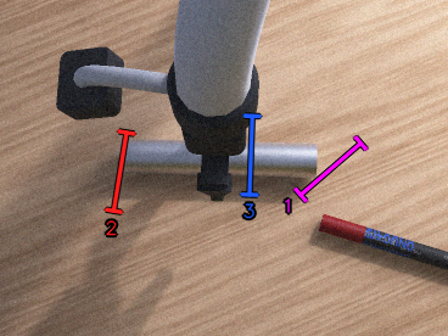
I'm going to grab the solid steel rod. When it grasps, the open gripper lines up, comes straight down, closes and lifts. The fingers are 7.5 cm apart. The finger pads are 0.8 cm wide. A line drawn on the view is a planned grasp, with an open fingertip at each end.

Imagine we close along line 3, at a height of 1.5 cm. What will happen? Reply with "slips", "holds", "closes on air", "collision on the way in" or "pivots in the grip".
pivots in the grip
